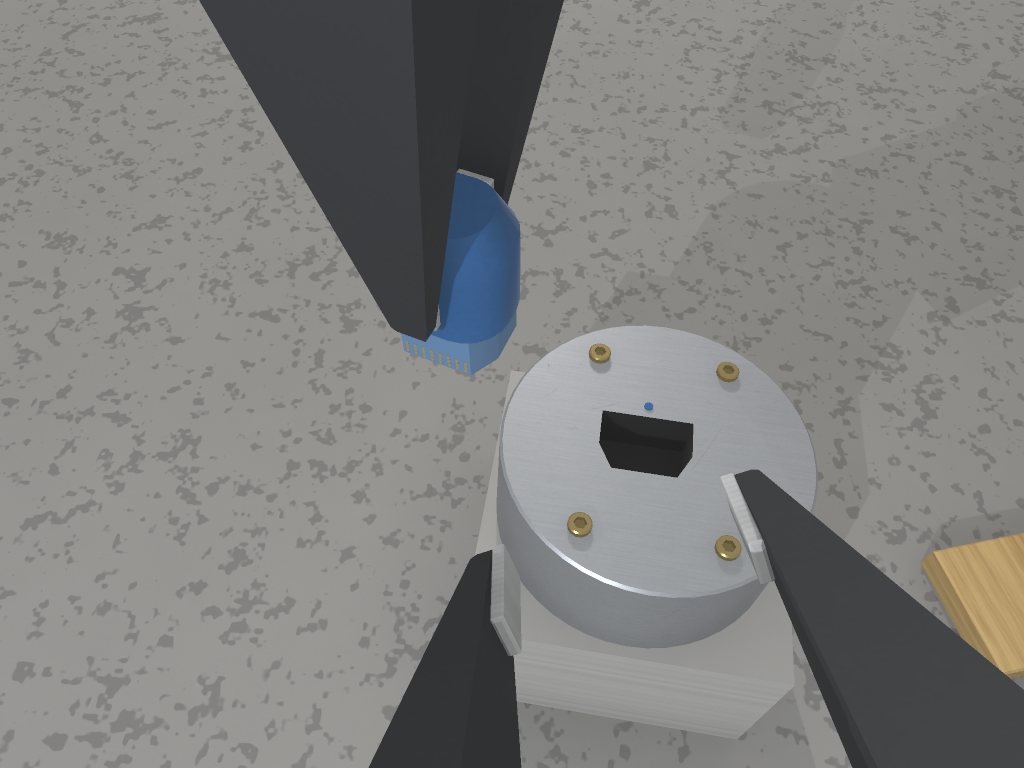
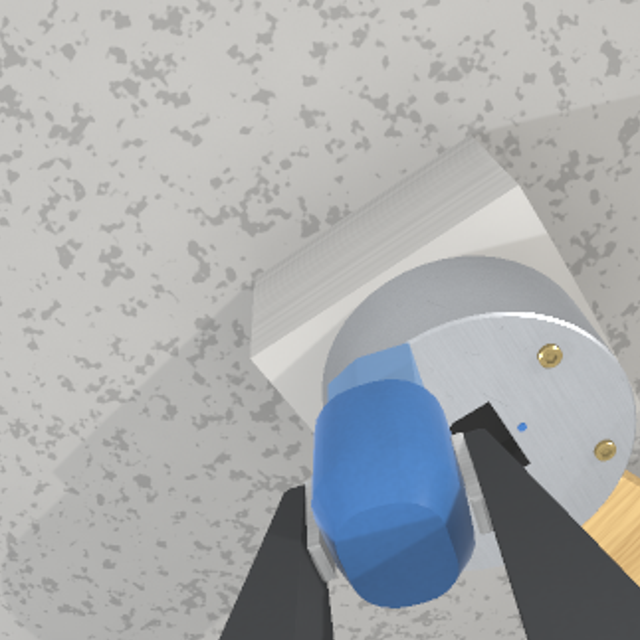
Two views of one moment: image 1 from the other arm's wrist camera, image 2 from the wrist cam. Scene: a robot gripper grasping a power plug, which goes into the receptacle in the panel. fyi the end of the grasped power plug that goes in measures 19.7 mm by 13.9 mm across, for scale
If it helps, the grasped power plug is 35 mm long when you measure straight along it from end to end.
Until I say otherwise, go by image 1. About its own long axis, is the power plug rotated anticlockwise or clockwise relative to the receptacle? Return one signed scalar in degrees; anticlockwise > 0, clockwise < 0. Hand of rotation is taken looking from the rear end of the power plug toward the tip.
-15
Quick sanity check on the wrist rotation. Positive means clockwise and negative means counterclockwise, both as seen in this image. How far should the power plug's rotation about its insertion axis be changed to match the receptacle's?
-15°
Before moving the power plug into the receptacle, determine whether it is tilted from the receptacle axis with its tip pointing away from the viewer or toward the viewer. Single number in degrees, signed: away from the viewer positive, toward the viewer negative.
+3
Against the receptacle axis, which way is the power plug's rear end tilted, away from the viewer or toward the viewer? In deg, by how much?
3° toward
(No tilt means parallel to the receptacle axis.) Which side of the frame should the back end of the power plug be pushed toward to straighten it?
Right
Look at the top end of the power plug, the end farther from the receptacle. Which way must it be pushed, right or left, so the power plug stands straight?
Right
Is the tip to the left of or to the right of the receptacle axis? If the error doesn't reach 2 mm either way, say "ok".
Left
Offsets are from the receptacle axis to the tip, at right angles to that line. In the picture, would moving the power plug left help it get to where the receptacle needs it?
No
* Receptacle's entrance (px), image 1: [646, 444]
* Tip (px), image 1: [453, 336]
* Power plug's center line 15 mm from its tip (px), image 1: [448, 284]
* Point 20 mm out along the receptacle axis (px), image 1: [663, 390]
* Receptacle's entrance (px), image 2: [481, 450]
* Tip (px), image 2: [384, 406]
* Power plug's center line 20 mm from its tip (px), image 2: [391, 485]
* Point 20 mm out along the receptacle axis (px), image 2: [503, 509]
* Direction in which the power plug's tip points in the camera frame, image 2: [0.05, -0.47, 0.88]
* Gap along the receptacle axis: 31 mm
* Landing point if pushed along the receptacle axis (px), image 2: [364, 318]
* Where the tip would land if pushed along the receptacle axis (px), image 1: [456, 427]
